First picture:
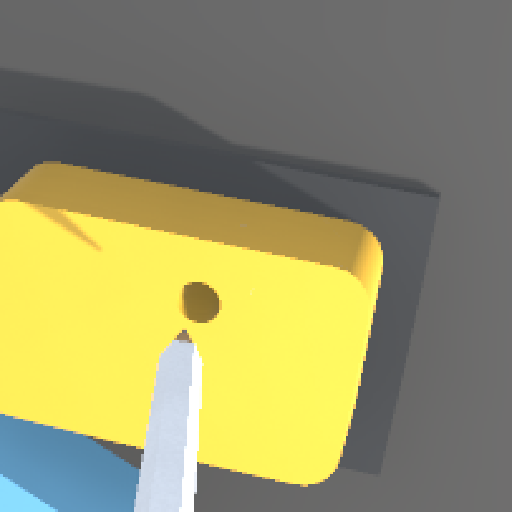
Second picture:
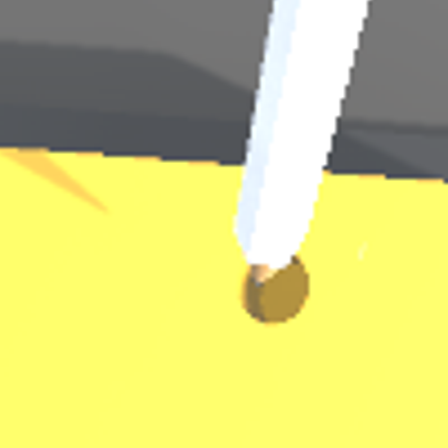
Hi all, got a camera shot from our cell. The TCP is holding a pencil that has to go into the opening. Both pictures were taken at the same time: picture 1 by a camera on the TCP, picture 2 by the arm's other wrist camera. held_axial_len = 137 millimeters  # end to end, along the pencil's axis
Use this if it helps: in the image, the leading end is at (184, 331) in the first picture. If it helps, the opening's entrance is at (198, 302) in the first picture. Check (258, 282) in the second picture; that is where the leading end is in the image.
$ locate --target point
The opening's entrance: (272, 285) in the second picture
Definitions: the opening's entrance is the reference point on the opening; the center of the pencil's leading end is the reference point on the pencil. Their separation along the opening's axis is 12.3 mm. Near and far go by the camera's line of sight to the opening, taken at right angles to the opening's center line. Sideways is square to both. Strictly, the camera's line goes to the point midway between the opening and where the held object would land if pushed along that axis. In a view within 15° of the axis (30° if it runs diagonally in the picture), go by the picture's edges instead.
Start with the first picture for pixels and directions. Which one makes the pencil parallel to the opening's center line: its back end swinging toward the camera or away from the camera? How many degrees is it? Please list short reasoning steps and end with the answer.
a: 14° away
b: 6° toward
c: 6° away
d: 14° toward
If it were straight, the pencil would be seen about 30° from end-on
It's seen about 16° from end-on
Its back end leans 30 - 16 = 14° toward the camera, so its leading end points away from the camera
Final answer: a
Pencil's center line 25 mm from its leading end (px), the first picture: (179, 368)
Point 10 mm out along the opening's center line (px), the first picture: (187, 323)
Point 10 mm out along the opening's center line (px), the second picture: (261, 278)
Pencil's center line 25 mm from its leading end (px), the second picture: (272, 218)
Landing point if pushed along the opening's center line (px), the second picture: (272, 291)
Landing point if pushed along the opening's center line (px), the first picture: (198, 305)
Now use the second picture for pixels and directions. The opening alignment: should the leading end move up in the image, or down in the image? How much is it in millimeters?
0.8 mm up
